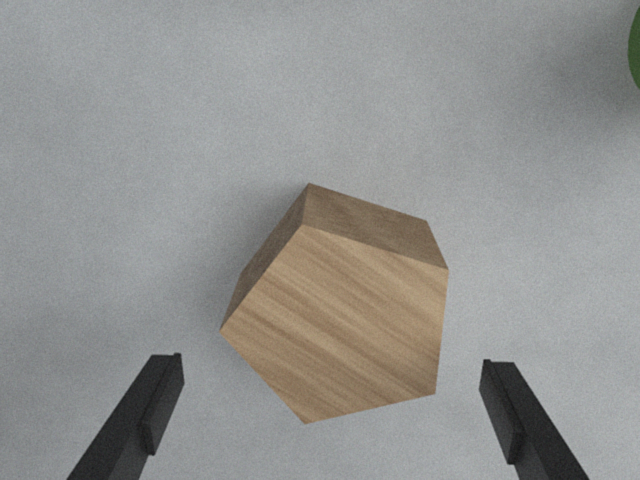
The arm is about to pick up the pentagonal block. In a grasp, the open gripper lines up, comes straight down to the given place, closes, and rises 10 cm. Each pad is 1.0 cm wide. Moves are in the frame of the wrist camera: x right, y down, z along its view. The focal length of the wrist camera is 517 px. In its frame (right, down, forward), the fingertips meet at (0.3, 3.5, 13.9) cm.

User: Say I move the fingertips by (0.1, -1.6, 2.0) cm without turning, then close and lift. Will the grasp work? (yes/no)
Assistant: yes

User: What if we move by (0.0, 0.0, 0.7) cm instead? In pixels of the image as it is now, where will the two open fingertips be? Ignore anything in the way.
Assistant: (189, 361) and (472, 367)

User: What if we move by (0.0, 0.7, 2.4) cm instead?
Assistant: (203, 371) and (456, 377)
